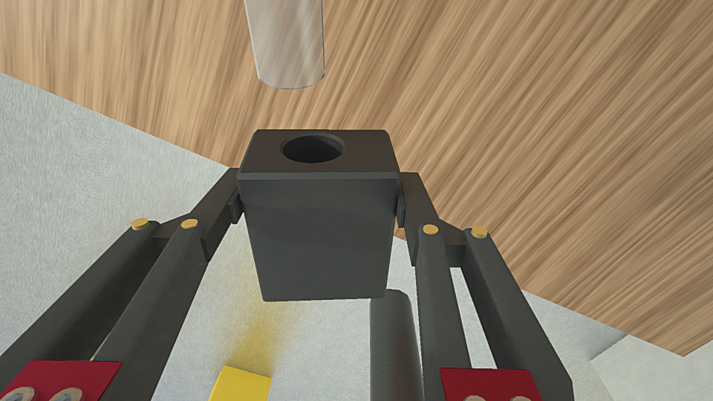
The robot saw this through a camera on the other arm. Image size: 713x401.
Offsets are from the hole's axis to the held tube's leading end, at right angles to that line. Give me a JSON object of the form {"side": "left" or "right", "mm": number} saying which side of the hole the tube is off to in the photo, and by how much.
{"side": "left", "mm": 5.7}

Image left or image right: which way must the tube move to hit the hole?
Image right

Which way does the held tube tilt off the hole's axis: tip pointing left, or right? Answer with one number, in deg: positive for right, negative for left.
1

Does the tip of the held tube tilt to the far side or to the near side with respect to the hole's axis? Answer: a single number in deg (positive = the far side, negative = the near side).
8

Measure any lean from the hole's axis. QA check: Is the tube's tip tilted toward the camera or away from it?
The tip is tilted 8° away from the camera.
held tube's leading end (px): (292, 75)
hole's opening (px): (312, 146)
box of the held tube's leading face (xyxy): [261, 62, 322, 89]
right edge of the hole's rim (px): (342, 145)
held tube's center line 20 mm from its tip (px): (285, 10)
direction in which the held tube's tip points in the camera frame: [-0.03, 0.71, 0.71]
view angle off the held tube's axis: 65 deg
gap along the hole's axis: 27.1 mm
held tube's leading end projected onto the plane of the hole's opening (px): (298, 146)
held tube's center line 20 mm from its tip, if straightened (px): (286, 8)
